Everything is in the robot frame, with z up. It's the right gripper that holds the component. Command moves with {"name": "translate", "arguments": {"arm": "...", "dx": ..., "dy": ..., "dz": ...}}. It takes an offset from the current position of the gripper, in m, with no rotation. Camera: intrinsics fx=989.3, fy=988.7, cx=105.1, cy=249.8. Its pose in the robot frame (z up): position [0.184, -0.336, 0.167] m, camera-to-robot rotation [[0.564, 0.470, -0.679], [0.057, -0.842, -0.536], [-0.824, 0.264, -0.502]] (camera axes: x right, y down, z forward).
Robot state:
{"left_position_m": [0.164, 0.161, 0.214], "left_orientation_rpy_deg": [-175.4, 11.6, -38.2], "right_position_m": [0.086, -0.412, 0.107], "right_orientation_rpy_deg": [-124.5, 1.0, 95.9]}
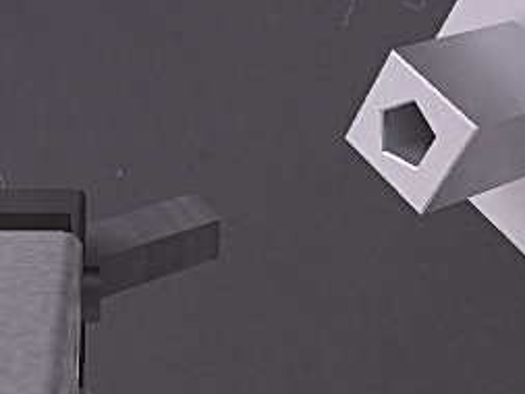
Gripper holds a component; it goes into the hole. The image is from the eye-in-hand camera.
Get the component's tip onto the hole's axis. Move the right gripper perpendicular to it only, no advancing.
{"name": "translate", "arguments": {"arm": "right", "dx": 0.003, "dy": 0.008, "dz": 0.000}}
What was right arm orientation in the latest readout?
[-124.5, 1.0, 95.9]
